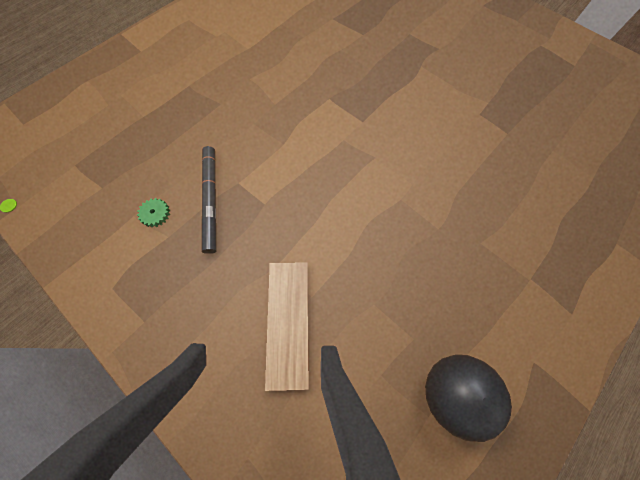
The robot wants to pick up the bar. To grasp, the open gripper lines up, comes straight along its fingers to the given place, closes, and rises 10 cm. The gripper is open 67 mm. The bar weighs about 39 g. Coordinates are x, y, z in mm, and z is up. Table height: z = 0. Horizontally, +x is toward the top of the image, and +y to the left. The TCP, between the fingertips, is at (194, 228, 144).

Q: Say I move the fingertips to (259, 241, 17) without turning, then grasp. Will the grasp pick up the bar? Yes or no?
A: No

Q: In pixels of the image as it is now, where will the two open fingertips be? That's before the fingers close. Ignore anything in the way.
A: (243, 287) and (306, 289)

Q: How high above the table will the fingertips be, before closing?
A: 17 mm
